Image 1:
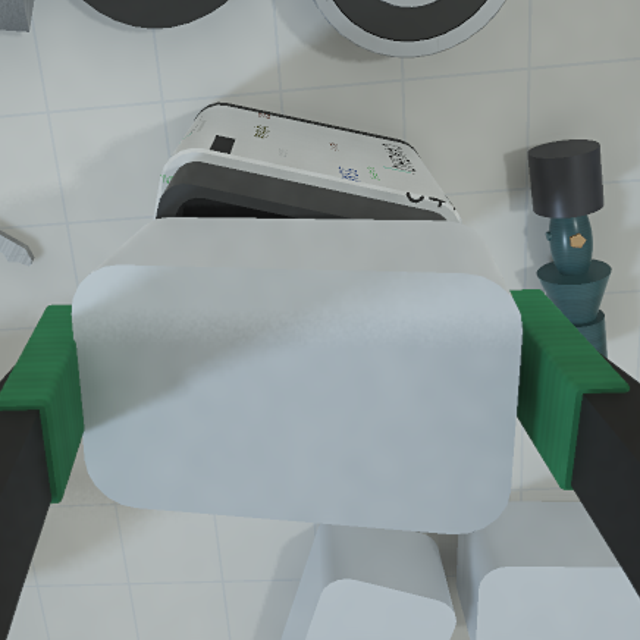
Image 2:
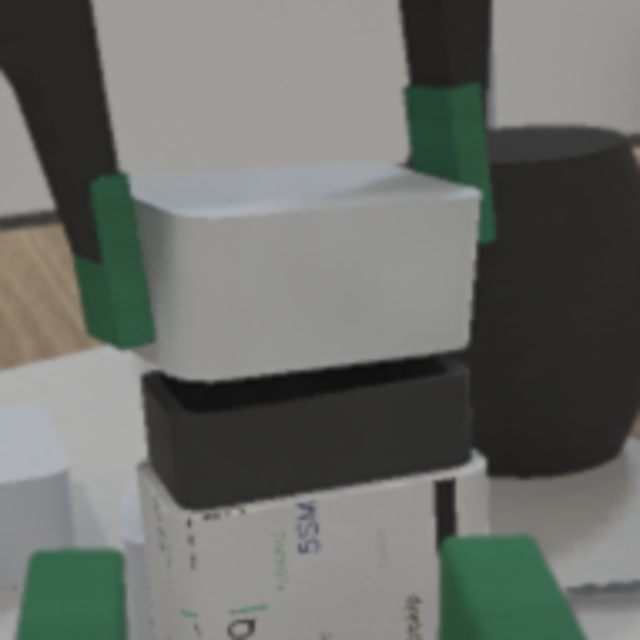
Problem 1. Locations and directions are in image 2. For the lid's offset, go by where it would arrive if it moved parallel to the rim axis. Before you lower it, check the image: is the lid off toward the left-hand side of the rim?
Yes
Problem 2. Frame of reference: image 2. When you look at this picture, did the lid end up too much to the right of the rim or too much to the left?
left
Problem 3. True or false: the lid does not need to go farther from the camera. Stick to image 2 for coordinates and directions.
True
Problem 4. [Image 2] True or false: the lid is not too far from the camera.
False
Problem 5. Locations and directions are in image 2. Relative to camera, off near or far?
Far
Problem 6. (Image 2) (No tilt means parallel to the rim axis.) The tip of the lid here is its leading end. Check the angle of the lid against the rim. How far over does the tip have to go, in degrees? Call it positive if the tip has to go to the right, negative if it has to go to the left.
+7°
